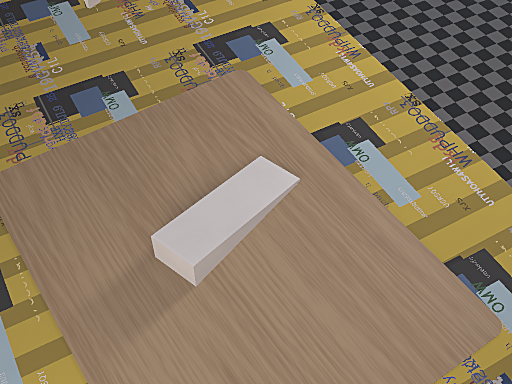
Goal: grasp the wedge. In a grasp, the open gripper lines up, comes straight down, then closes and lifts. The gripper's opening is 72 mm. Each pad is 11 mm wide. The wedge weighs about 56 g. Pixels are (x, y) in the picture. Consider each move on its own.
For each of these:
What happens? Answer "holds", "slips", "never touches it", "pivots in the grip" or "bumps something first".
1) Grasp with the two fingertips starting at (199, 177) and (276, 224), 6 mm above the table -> holds
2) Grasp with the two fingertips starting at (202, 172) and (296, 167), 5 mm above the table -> slips
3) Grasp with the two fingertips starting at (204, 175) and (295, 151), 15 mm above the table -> never touches it
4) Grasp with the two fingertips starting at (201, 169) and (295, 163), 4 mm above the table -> slips
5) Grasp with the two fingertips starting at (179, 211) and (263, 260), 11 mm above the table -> holds
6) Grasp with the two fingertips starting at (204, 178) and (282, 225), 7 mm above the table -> holds
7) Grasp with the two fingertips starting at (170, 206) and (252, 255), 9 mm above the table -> holds
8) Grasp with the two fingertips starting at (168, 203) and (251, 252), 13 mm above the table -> holds
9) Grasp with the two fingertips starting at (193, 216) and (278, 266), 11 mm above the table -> bumps something first
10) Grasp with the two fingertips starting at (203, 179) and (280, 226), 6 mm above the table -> holds
